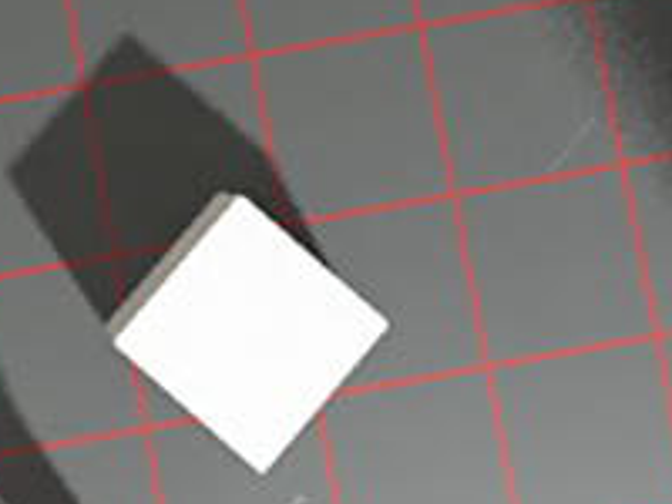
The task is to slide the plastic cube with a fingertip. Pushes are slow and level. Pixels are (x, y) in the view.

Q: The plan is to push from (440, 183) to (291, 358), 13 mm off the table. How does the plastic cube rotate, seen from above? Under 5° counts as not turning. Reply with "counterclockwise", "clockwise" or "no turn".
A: clockwise
